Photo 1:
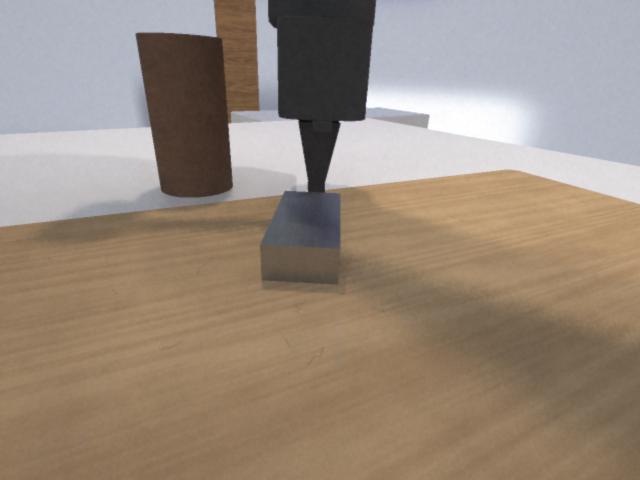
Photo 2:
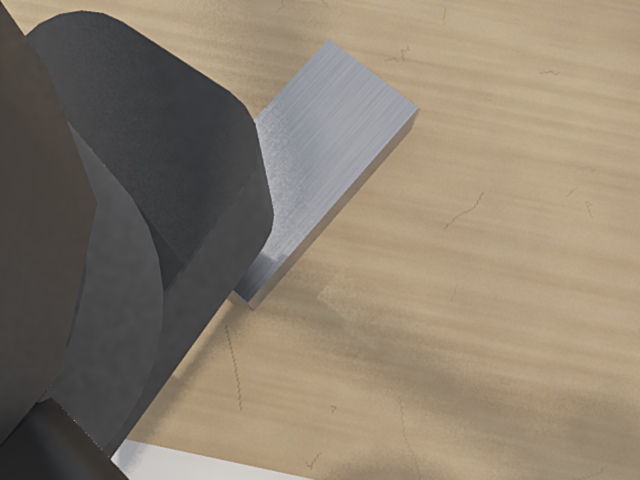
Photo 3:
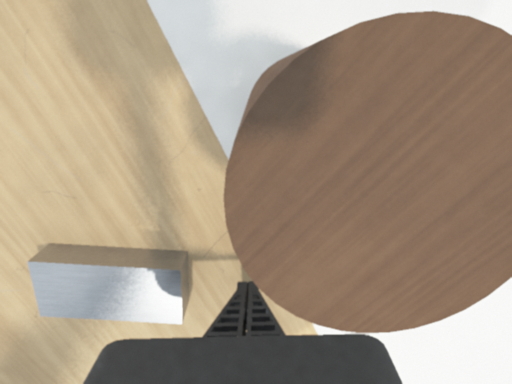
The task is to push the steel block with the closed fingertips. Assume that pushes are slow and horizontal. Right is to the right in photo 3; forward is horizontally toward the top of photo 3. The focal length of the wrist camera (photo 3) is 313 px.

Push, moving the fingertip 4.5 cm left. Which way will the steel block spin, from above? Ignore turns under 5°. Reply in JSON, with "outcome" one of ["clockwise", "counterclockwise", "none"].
{"outcome": "none"}
